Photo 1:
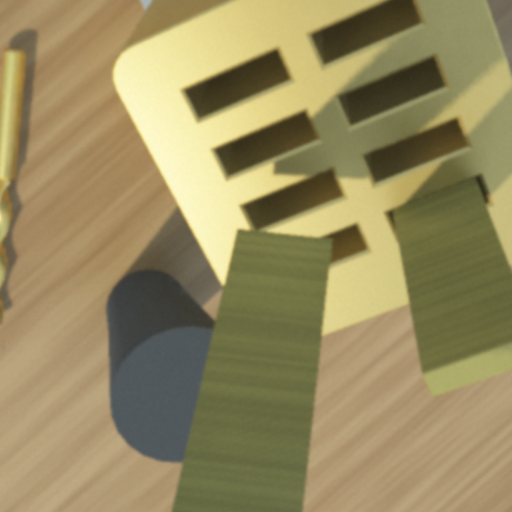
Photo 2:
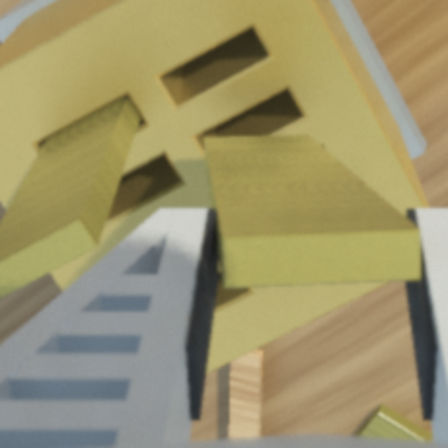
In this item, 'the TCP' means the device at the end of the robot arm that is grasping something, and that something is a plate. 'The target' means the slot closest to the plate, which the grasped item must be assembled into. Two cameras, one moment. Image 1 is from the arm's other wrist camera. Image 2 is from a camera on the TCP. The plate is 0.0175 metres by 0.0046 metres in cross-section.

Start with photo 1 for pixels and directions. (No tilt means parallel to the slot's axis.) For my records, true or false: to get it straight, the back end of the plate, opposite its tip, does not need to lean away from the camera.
True

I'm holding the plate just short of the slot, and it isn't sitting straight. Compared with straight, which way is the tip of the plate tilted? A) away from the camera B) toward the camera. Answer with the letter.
B

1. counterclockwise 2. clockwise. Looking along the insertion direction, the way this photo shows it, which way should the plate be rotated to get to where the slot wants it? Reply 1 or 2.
1

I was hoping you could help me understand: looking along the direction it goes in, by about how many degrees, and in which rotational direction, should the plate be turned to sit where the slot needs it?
28° counterclockwise

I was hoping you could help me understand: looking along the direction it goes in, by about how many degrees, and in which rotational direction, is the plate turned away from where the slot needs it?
28° clockwise

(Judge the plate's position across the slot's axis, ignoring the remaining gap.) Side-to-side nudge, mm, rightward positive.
1.4 mm

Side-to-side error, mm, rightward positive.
-1.4 mm

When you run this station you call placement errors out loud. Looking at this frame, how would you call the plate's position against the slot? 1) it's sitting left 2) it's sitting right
1

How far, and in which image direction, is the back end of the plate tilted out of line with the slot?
4° to the left

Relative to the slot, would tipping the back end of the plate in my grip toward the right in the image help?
Yes

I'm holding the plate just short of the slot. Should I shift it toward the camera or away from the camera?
I should shift it toward the camera.

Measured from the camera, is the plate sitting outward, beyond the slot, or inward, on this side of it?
Outward
